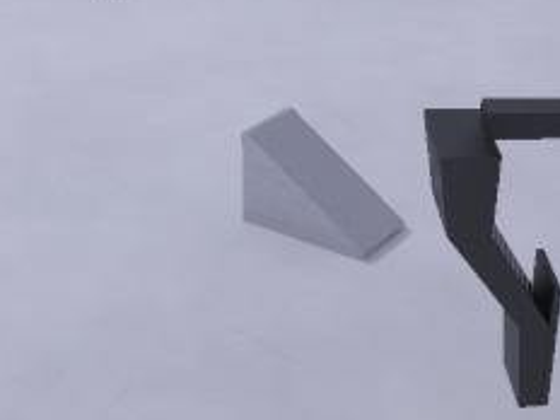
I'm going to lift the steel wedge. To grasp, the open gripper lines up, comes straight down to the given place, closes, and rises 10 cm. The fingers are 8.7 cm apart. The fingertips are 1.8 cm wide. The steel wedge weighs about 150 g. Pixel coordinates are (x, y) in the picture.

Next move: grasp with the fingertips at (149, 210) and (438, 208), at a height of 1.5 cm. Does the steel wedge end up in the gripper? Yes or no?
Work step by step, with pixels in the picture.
Way in: clear.
The fingers overlap it by 0.4 cm from their tips.
They meet a corner or a slope.
That's too steep for friction to hold.
Answer: No
